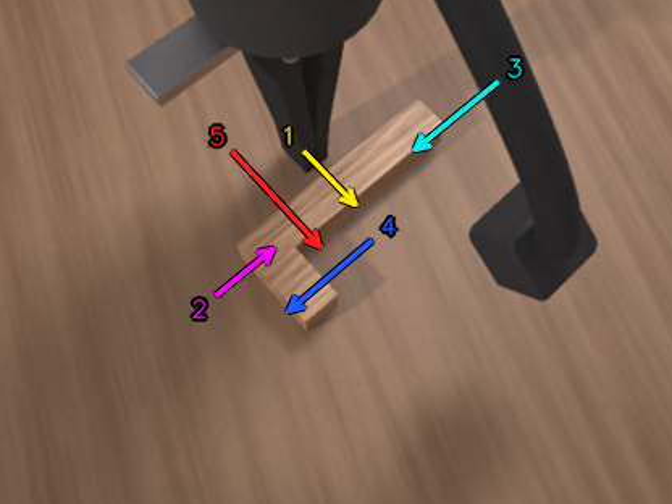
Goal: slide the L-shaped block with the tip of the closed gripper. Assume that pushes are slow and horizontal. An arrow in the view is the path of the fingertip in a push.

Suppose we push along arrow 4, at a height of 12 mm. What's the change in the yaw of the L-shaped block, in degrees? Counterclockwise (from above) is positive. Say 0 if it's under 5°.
-9
